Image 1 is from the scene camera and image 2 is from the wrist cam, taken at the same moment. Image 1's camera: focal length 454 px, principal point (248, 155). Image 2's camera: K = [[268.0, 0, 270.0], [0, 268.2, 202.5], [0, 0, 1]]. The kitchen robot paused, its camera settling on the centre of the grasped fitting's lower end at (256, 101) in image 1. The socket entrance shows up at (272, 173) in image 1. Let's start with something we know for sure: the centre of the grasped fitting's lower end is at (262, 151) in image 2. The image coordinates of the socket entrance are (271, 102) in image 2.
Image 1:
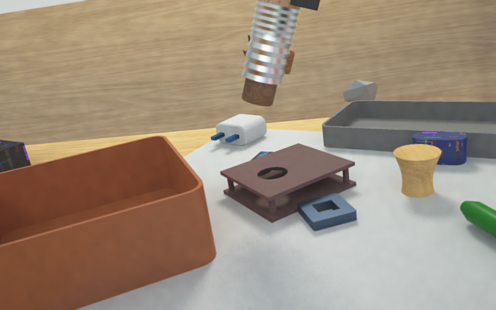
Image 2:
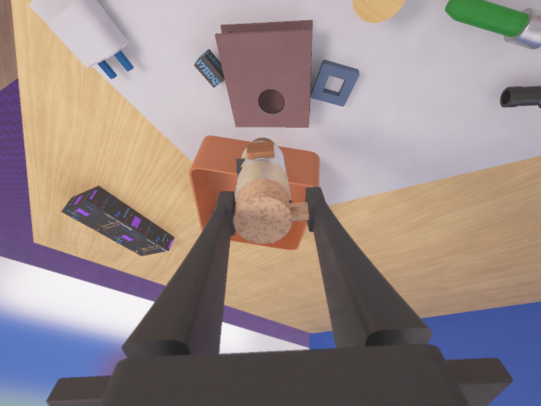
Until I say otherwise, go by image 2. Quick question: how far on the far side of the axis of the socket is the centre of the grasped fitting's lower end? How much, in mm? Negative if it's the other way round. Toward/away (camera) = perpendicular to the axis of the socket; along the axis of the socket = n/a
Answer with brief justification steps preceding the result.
Image 2: tip at (262, 151), socket at (271, 102)
Image 1: tip at (256, 101), socket at (272, 173)
Let g be the gap along the axis, d the offset away from image 2's camera, and s the offset to the right in image 2
s ≈ 1.8 mm
In image 2 it looks 36.9 mm out along the axis: 0.54 g + 0.84 d - 0.01 s = 36.9
In image 1 it looks 54.5 mm out along the axis: 0.92 g - 0.1 d - 0.37 s = 54.5
Solving: g = 60.5 mm, d = 5.0 mm
=> +5.0
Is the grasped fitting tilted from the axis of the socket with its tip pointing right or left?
left
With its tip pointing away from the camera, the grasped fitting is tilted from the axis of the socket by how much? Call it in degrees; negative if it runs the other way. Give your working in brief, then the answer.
If it were straight, the grasped fitting would be seen about 43° from end-on
It's seen about 23° from end-on
Its back end leans 43 - 23 = 20° closer to the camera, so its tip points farther from the camera
=> +20
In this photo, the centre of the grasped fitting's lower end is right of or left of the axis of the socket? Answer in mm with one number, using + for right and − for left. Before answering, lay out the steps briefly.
Tip at (262, 151), socket at (271, 102)
Gap along the axis ≈ 60.4 mm
Pushed straight in, it lands at (272, 107)
Its miss has a component of 2.0 px right
Scale that way ≈ 1.1 px/mm
Offset = 2.0 / 1.1 = 1.8 mm
=> +1.8
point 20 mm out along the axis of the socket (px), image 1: (269, 149)
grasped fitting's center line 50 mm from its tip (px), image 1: (272, 34)
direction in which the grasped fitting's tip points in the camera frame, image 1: [-0.21, 0.92, 0.33]
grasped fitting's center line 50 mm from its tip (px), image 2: (262, 183)
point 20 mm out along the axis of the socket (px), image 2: (268, 115)
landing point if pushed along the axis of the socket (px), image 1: (267, 175)
